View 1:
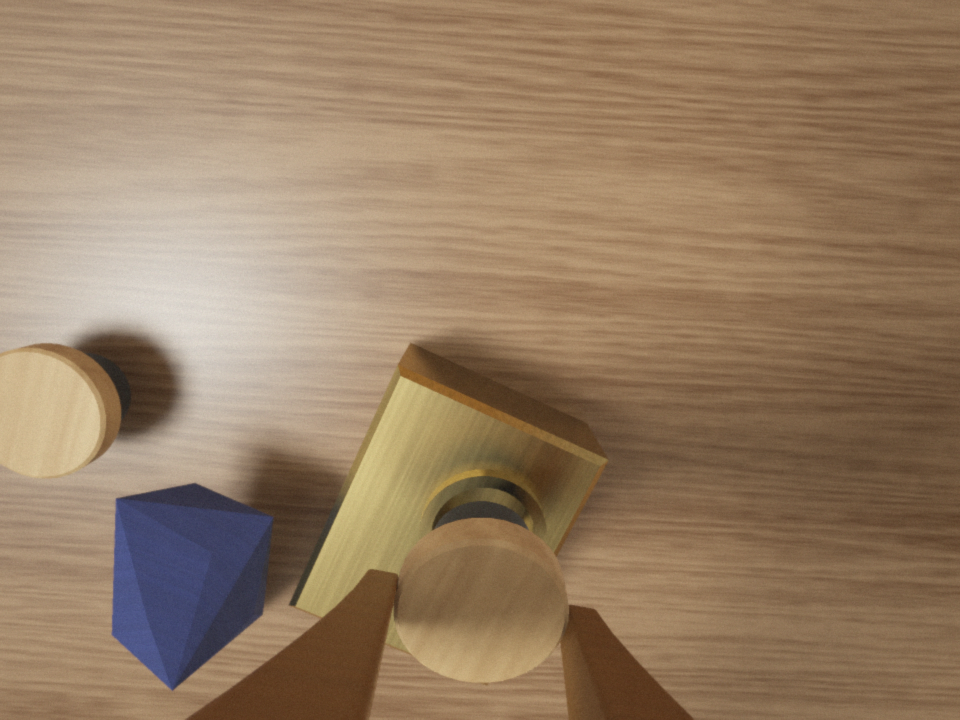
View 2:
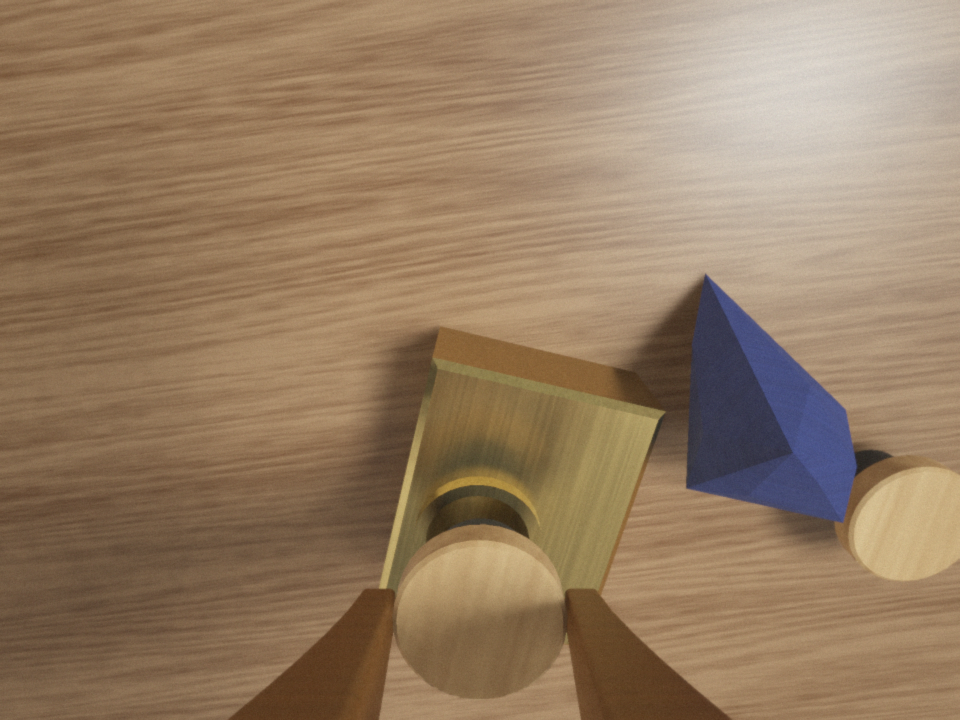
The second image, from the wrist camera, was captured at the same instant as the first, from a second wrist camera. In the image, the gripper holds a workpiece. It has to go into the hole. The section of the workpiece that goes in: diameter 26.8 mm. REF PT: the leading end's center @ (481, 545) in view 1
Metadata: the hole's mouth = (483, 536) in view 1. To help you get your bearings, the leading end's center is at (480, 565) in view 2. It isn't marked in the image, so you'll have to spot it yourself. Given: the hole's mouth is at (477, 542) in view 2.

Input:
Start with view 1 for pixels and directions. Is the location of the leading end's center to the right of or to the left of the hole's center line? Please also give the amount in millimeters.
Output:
Left, 0.4 mm
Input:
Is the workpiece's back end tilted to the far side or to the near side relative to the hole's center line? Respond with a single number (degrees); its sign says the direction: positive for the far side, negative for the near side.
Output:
+7
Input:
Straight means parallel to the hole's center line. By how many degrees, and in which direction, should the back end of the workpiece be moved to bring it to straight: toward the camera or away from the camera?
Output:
7°, toward the camera
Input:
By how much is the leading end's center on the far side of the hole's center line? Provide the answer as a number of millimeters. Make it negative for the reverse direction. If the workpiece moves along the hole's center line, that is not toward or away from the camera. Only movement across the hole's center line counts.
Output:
-1.7
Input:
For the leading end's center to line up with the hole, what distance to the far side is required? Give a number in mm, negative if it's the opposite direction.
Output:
+1.7
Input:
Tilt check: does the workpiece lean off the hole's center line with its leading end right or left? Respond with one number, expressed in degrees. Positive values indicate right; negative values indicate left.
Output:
+1
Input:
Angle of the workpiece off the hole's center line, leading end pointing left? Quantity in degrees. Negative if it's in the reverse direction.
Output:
-1
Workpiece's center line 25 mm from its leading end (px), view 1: (481, 615)
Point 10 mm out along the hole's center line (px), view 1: (483, 555)
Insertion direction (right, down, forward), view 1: [-0.01, -0.20, 0.98]
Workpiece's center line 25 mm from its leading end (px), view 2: (479, 623)
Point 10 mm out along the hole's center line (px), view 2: (477, 565)
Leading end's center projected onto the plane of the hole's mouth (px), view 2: (480, 547)
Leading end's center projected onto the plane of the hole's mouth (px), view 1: (481, 530)
